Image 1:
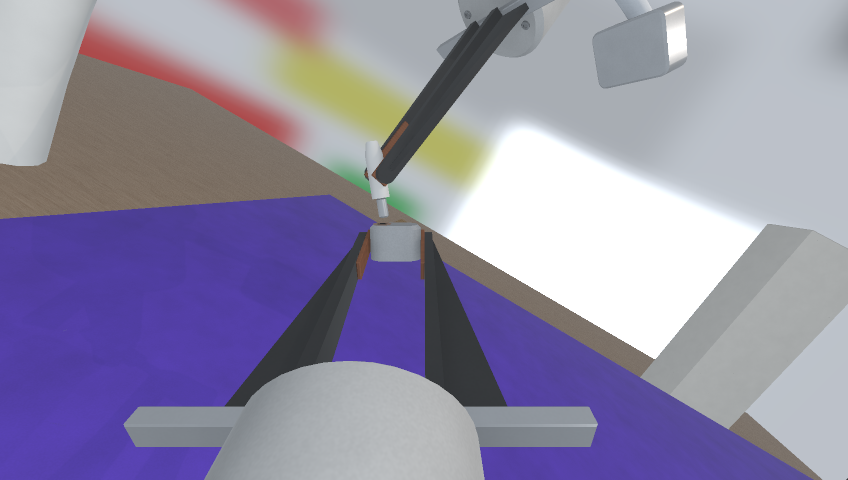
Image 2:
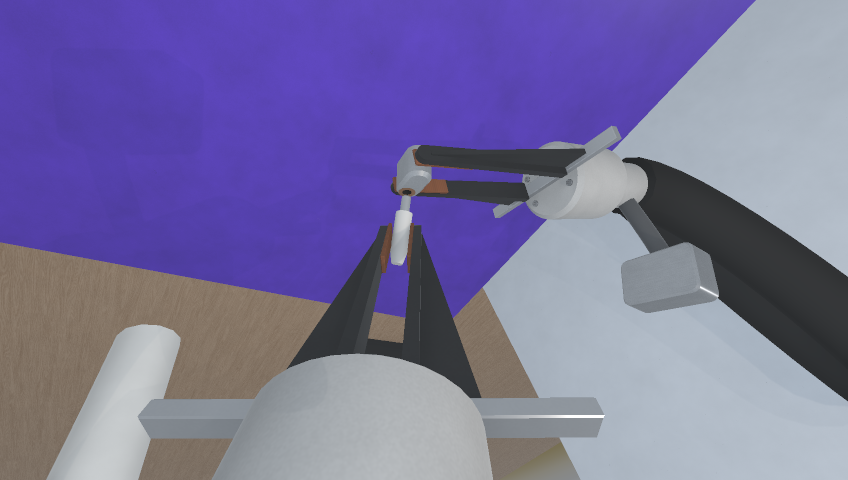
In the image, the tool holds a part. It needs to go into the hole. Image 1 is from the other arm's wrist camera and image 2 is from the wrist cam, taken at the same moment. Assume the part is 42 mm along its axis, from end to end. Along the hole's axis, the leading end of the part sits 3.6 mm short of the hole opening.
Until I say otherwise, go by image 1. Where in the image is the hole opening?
(382, 223)
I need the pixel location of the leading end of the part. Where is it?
(384, 217)
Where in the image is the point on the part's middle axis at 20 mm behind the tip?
(378, 181)
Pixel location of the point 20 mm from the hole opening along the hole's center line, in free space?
(381, 188)
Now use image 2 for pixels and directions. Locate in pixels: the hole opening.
(406, 192)
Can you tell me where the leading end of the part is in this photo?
(406, 196)
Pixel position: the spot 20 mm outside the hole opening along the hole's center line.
(406, 221)
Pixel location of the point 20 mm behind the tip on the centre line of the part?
(402, 227)
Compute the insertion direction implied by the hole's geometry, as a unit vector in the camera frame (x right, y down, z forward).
[0.00, -0.92, 0.39]
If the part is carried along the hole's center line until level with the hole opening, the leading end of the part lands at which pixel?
(406, 191)
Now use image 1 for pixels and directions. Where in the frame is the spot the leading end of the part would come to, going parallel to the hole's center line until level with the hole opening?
(384, 223)
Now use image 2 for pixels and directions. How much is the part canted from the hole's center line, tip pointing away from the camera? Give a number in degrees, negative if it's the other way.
-6.4
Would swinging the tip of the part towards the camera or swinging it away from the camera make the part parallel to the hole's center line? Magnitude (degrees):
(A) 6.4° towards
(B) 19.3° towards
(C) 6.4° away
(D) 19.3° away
C
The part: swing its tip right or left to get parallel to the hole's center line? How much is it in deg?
6.6° left
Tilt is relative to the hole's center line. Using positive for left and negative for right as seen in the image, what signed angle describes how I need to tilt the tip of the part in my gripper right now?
6.6°
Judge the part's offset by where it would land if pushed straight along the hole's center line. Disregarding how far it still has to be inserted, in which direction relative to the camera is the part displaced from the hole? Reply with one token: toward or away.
toward
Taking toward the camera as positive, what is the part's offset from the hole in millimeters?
1 mm
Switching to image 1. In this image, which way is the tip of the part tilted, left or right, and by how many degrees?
Right, 7.9 degrees
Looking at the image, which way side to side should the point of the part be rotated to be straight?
Left
